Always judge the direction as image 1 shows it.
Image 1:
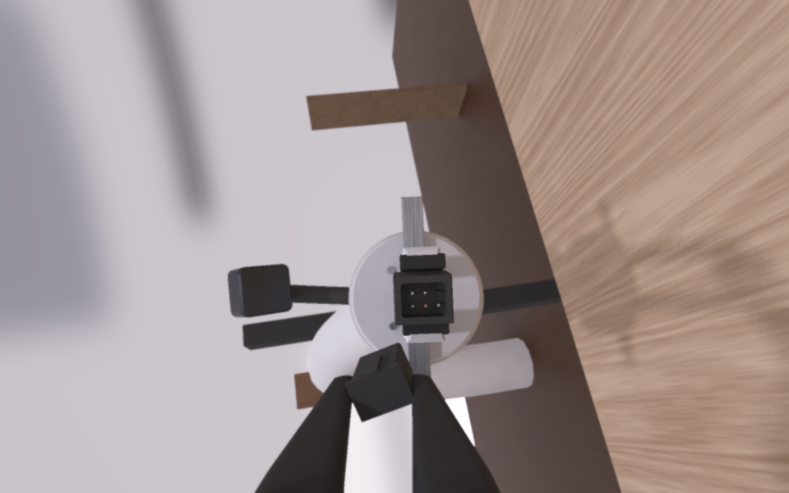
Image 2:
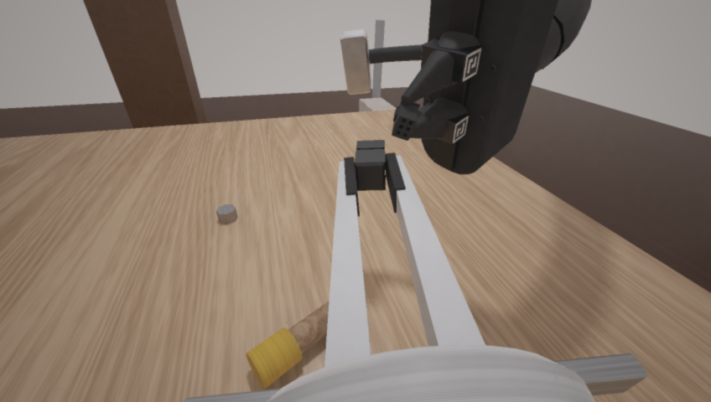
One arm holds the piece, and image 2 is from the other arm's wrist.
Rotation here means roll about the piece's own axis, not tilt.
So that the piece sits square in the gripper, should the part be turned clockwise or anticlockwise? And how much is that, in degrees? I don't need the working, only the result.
Clockwise, 20°
